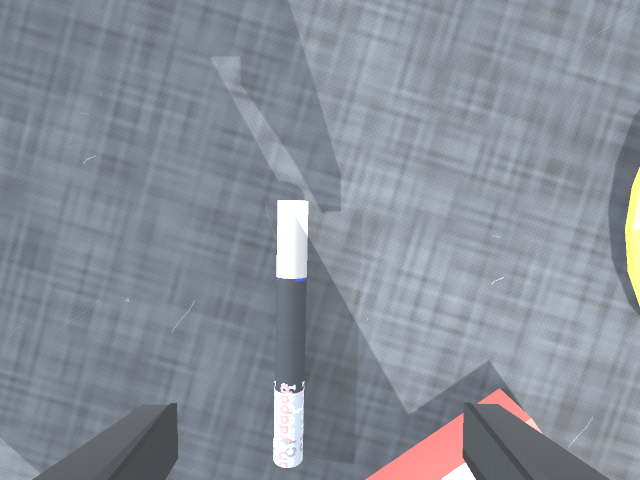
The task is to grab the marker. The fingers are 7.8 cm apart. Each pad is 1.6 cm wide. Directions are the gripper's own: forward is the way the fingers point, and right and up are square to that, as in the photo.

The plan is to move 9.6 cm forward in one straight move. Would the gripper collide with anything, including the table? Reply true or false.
false

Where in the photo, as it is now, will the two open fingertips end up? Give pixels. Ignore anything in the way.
[247, 327] and [392, 327]

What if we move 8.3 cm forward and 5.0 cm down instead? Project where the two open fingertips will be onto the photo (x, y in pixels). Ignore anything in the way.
[243, 431] and [396, 431]

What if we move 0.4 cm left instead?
[163, 430] and [447, 429]

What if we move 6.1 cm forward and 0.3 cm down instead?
[231, 357] and [408, 357]
